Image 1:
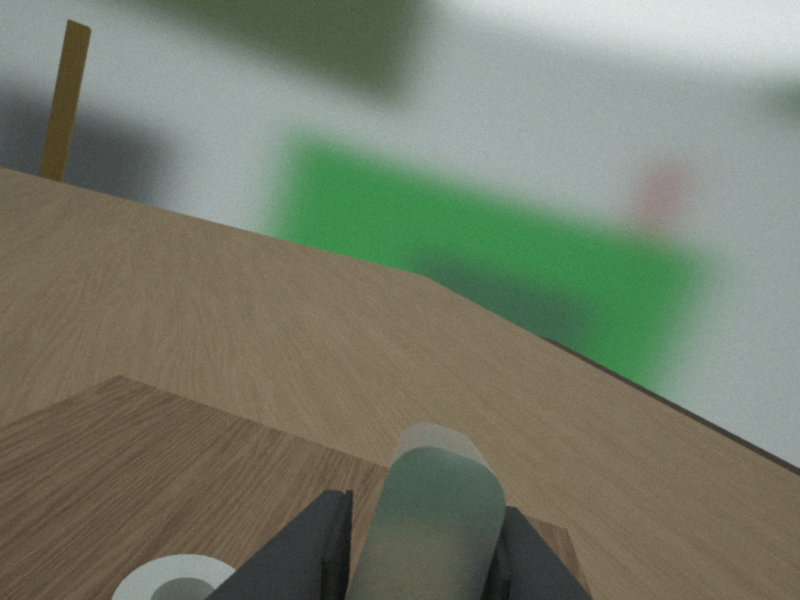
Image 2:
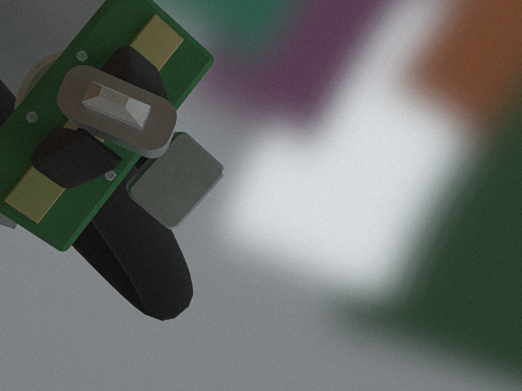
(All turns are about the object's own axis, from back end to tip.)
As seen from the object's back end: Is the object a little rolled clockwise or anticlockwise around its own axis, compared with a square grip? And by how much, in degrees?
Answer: Clockwise, 14°
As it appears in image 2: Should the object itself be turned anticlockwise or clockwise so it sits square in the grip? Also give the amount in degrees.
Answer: Clockwise, 14°
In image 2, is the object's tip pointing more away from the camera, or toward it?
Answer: Toward
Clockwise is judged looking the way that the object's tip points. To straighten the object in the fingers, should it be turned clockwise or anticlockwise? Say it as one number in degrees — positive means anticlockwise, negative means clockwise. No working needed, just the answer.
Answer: 14
